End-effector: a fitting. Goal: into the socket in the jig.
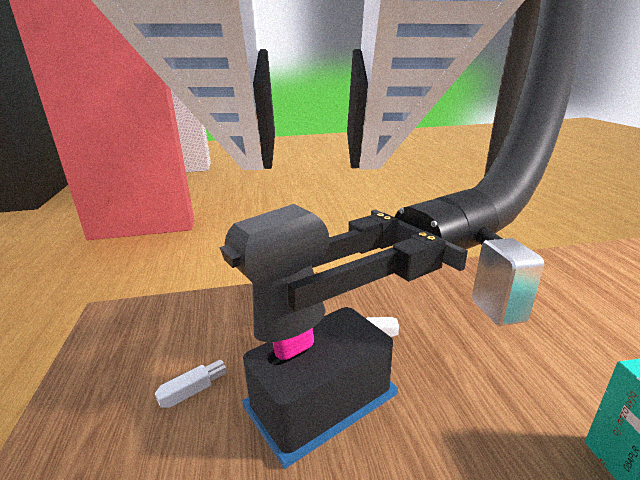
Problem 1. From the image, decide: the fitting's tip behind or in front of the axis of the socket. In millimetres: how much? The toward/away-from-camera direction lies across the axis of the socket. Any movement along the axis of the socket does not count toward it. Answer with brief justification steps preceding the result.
Leading end at (295, 347), socket at (287, 352)
Gap along the axis ≈ 1.3 mm
Pushed straight in, it lands at (295, 349)
Its miss has a component of 2.0 px away from the viewer
Scale that way ≈ 0.96 px/mm
Offset = 2.0 / 0.96 = 2.1 mm
=> 2.1 mm behind

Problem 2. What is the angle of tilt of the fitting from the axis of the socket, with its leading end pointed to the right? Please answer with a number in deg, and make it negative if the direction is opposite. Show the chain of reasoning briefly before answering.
Leading end at (295, 347)
50 mm back along its center line: (285, 290)
If it were straight, that would be at (291, 290)
The difference has a component of 5.6 px to the left
At about 1.5 px/mm, that's 5.6 / 1.5 = 3.7 mm
Its rear end leans asin(3.7 / 50) = 4° that way, so its leading end points to the right
=> 4

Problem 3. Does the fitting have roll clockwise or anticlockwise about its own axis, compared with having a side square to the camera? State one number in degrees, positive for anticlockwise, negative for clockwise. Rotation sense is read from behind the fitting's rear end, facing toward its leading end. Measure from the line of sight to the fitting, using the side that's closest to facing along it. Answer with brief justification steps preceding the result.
Across its leading end, its midline runs from (277, 357) to (311, 339)
Square to the camera, that would run from (275, 351) to (314, 344)
So it's rolled about 24° anticlockwise
=> 24
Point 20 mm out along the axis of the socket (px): (286, 330)
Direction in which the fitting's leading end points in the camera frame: [0.10, 0.89, 0.44]
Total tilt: 4 degrees
